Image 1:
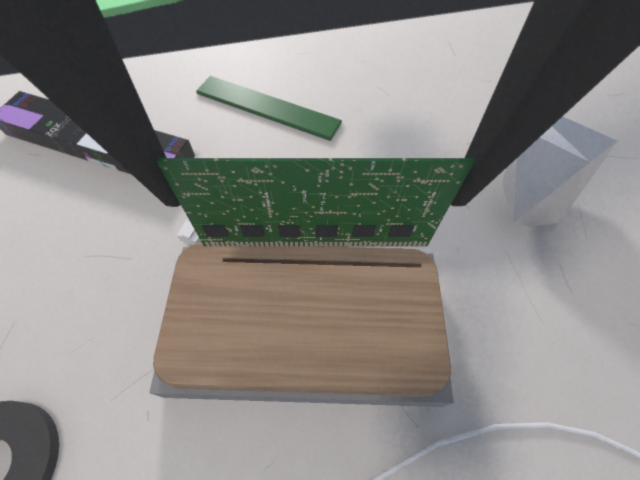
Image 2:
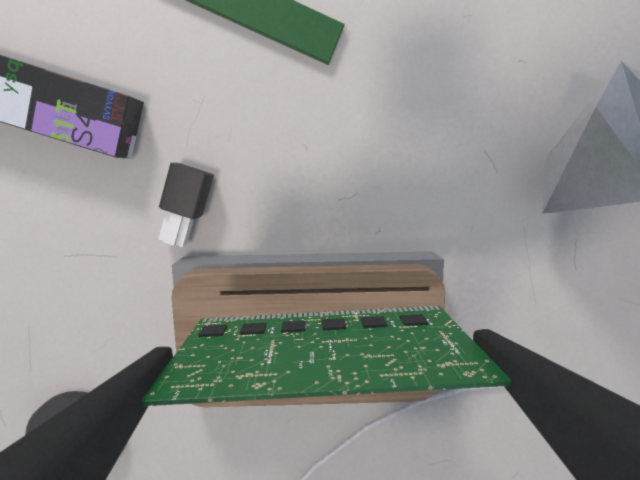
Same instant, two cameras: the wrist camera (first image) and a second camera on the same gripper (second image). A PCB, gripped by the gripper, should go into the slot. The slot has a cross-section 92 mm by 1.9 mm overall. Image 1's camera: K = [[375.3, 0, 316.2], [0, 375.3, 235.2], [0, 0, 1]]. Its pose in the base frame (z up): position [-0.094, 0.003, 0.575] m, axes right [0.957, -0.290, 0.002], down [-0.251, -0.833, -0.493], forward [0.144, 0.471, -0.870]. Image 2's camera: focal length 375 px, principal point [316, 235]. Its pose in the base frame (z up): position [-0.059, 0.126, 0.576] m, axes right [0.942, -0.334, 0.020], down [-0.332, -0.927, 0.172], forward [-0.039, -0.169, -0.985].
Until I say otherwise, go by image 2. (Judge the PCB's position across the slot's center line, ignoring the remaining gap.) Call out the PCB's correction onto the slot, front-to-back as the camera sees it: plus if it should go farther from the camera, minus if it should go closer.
-2 mm
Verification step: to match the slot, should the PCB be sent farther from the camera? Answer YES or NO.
NO
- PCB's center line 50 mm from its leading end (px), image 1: [315, 165]
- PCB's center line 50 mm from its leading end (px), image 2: [326, 388]
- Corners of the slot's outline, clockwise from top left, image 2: [224, 291], [425, 287], [425, 291], [225, 295]
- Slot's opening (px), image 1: [321, 262]
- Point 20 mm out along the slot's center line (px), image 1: [322, 241]
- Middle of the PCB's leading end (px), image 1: [315, 244]
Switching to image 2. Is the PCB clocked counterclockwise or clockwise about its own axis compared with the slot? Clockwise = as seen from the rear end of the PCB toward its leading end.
Counterclockwise
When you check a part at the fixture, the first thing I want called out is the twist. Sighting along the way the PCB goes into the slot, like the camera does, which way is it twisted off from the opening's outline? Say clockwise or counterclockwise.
counterclockwise
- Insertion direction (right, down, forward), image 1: [0.00, 0.49, 0.87]
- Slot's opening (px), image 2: [325, 291]
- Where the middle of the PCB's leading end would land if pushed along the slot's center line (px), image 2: [319, 295]
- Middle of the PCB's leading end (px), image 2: [320, 313]
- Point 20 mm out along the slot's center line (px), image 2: [327, 307]
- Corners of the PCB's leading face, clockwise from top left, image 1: [210, 243], [421, 243], [421, 246], [209, 246]
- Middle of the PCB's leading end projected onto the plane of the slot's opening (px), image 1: [315, 266]
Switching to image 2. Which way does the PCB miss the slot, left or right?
left
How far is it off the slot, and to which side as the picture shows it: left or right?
3 mm to the left
